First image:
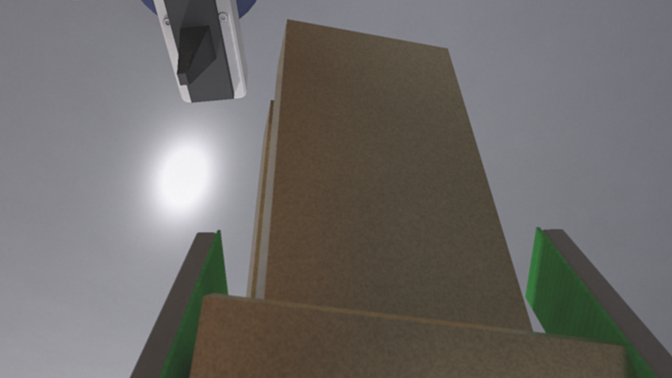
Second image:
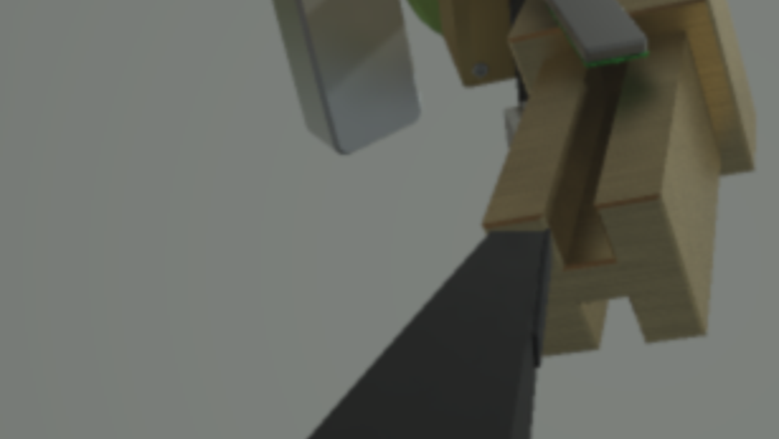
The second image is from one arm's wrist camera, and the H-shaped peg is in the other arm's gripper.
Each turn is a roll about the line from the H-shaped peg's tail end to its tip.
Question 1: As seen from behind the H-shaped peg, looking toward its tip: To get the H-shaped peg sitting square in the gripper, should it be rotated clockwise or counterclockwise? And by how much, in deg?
counterclockwise, 14.5°
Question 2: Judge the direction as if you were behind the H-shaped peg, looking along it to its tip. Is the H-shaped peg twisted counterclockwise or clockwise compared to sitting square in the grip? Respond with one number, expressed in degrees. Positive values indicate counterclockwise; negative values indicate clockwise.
-14.5
